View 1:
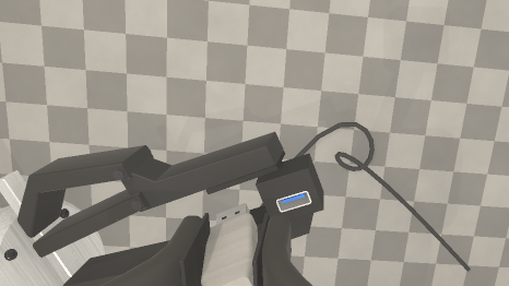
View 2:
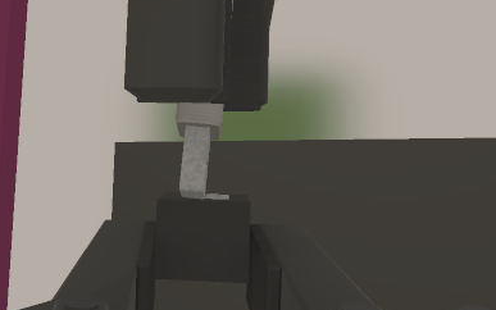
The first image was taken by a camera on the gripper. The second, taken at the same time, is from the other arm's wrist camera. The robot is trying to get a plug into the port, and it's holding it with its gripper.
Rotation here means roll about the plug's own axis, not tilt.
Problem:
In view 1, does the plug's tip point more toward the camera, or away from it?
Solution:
Away
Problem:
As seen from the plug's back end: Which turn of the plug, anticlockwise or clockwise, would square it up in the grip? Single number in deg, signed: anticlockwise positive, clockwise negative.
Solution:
-19.1
